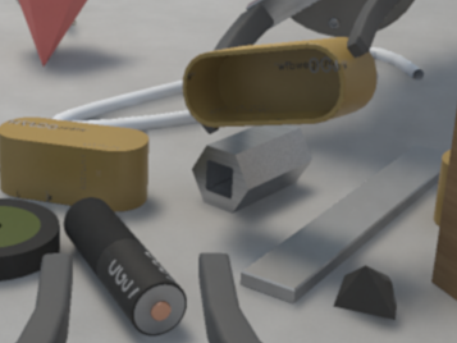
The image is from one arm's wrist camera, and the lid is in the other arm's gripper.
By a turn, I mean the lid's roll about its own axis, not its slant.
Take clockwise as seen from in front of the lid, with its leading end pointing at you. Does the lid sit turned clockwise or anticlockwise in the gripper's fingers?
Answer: clockwise

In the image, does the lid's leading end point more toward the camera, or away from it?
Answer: toward

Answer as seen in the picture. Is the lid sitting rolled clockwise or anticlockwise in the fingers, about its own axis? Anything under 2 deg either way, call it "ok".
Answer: clockwise

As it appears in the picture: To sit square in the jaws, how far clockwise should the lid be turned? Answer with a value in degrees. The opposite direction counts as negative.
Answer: -22
